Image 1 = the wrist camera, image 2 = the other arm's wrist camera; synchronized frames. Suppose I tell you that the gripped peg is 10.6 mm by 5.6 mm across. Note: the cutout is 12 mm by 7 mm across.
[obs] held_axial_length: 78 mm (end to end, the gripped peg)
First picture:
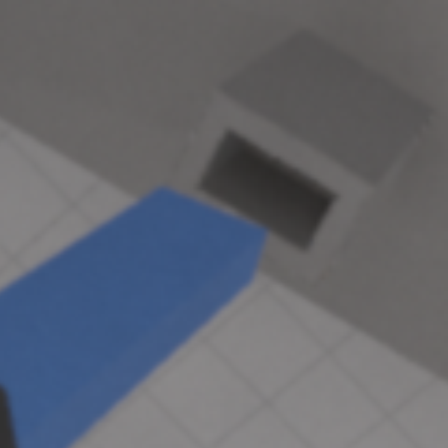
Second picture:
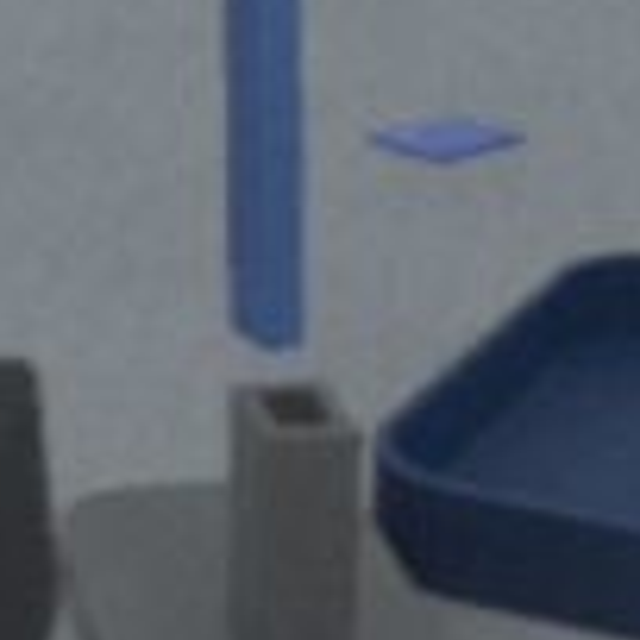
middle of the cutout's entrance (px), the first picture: (266, 191)
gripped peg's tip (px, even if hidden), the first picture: (209, 233)
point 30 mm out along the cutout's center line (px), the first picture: (171, 285)
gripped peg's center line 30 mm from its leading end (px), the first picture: (75, 335)
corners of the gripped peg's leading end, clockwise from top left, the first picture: (166, 190), (264, 231), (250, 274), (154, 234)
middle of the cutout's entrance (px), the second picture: (294, 406)
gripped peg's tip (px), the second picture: (266, 338)
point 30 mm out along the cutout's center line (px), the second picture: (300, 173)
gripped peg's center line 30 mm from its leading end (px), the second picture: (263, 98)
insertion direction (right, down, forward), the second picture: [-0.03, 0.94, 0.34]
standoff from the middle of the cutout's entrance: 8.5 mm
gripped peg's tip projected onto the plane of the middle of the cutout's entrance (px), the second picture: (264, 402)
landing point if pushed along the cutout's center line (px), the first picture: (234, 209)
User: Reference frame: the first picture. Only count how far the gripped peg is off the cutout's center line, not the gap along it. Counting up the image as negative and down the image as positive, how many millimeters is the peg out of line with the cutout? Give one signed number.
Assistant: +1.8 mm
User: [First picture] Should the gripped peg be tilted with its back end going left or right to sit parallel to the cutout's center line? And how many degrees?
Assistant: right, 3 degrees
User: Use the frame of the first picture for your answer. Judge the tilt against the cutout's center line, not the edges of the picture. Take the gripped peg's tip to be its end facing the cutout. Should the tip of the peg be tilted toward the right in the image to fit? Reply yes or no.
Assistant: no
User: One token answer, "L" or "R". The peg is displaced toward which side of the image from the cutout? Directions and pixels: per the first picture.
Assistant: L
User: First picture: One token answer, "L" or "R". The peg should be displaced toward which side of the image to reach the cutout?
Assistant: R
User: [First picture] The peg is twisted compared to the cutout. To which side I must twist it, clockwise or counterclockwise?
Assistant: Clockwise
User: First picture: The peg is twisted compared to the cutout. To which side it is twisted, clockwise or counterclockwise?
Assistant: Counterclockwise
